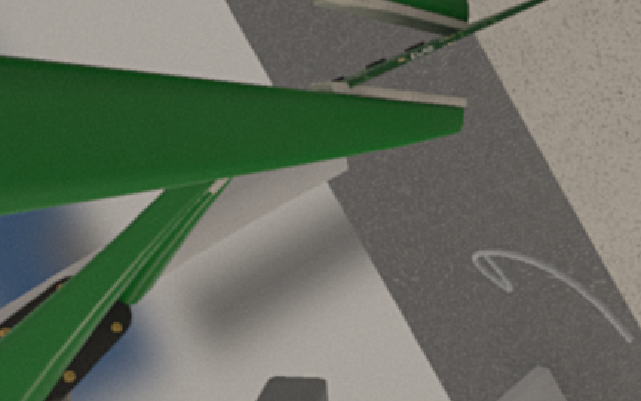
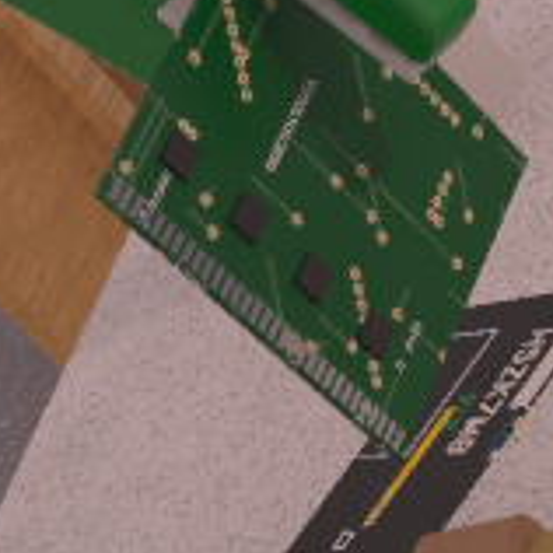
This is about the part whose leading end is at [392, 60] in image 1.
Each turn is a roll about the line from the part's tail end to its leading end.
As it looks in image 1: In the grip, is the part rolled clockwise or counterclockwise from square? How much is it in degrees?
counterclockwise, 28°
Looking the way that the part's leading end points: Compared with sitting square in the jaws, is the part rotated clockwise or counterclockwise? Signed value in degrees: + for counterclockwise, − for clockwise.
28
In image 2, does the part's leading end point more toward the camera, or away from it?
toward
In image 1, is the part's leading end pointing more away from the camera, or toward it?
away
